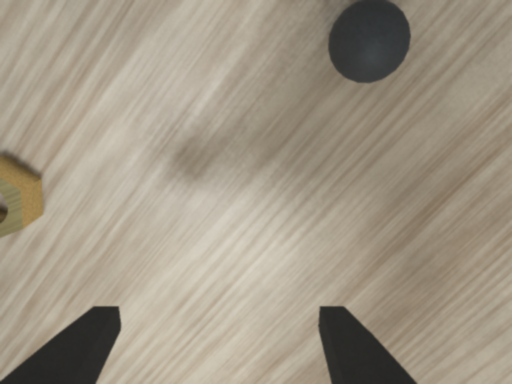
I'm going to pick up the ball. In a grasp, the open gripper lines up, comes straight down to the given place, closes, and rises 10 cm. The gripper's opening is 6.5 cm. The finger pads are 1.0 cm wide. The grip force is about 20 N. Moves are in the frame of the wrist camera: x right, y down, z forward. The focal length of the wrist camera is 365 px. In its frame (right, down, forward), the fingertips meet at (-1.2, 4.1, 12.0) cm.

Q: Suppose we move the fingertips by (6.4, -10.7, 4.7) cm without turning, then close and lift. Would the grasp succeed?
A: Yes

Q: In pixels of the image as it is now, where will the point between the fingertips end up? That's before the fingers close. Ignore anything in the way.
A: (369, 47)

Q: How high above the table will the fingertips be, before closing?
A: 2.2 cm
